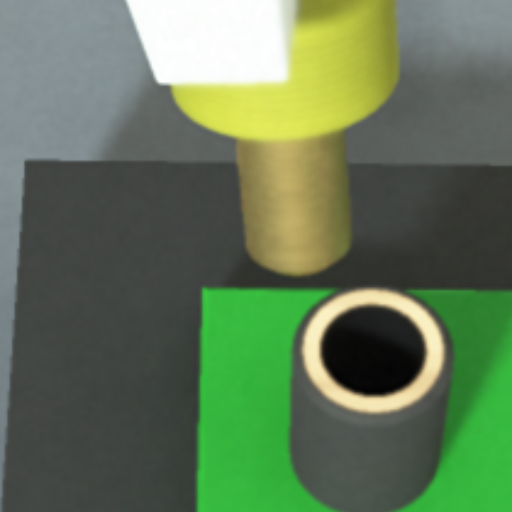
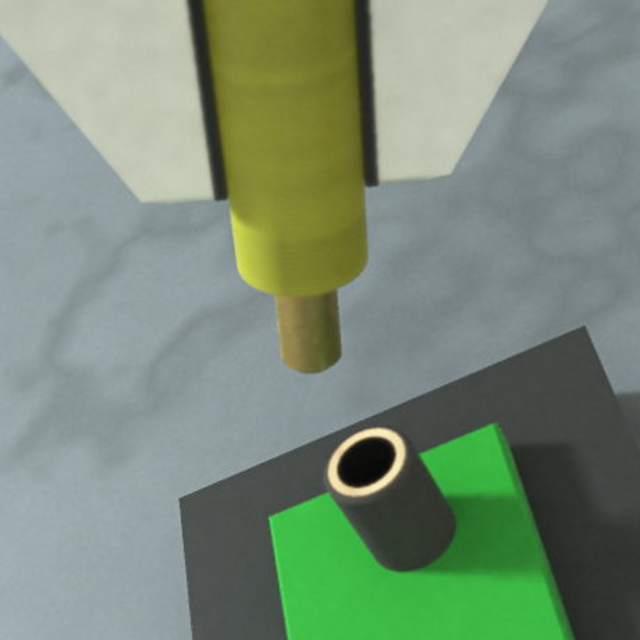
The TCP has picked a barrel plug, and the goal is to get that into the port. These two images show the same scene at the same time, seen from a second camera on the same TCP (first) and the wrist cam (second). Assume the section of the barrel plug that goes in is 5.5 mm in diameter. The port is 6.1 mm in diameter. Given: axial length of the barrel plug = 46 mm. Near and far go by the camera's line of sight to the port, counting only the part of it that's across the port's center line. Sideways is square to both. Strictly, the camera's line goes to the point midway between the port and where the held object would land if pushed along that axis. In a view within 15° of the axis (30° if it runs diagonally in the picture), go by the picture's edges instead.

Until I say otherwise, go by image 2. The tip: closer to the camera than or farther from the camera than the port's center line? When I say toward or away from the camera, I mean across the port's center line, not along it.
farther
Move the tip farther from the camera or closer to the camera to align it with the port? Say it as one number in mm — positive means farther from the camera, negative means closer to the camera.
-4.2
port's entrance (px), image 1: (373, 350)
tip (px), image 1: (300, 252)
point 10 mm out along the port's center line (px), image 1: (381, 256)
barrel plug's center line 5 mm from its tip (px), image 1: (293, 174)
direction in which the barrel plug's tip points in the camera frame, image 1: [0.06, 0.77, 0.64]
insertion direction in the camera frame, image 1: [-0.02, 0.49, 0.87]
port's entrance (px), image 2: (366, 462)
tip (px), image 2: (312, 360)
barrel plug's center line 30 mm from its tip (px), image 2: (283, 52)
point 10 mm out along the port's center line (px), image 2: (322, 395)
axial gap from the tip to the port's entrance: 10.5 mm
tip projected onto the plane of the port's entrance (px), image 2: (357, 431)
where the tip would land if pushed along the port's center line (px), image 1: (297, 352)
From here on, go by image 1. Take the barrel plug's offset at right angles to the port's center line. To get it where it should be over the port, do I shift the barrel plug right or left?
right
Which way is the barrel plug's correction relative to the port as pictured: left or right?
Right
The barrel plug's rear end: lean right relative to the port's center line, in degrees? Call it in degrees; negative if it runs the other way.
-6
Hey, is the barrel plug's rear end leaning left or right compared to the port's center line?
left
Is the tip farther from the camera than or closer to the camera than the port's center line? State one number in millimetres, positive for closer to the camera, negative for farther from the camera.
0.4
